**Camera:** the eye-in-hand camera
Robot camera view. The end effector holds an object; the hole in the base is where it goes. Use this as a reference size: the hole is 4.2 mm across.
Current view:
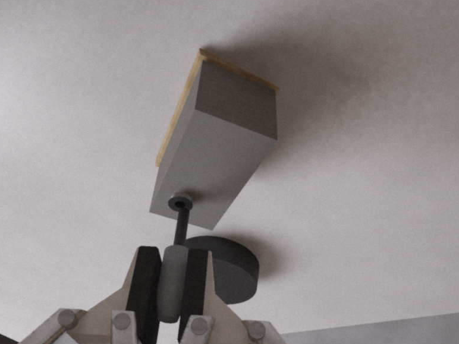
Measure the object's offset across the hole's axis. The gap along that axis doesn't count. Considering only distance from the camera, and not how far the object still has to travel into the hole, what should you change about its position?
Move it closer to the camera
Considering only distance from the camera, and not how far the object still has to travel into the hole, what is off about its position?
It is too far from the camera
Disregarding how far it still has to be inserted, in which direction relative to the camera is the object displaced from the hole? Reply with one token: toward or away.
away
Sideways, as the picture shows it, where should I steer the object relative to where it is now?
Further left
